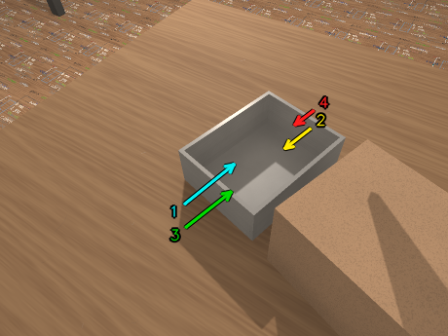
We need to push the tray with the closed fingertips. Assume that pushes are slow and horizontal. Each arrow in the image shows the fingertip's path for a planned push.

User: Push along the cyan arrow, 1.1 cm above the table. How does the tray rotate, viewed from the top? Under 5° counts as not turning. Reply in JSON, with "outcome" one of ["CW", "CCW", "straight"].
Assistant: {"outcome": "CW"}
